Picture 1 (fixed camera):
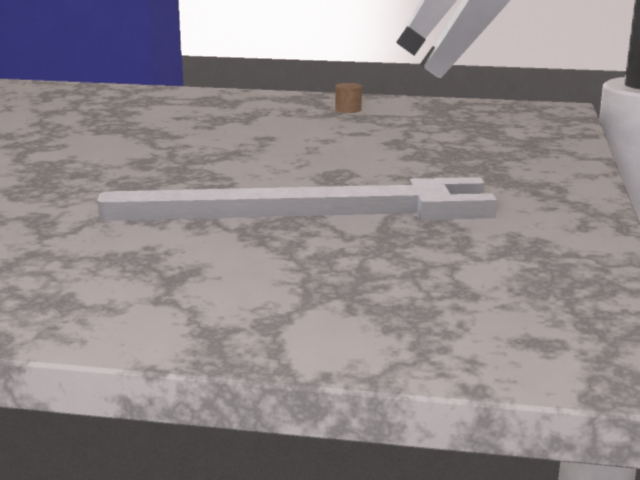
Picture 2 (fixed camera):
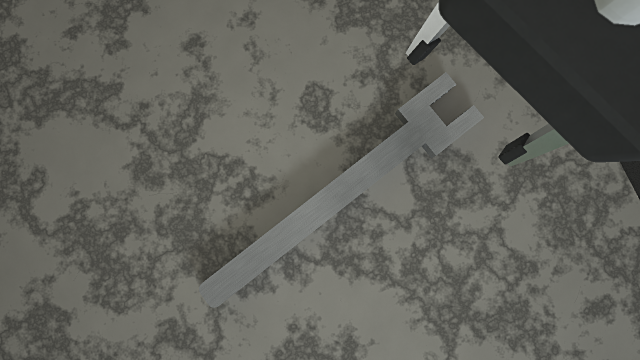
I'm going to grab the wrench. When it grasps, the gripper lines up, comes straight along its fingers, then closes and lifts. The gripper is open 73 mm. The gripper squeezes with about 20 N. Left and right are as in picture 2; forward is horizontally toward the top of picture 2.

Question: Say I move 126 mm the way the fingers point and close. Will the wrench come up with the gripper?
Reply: Yes
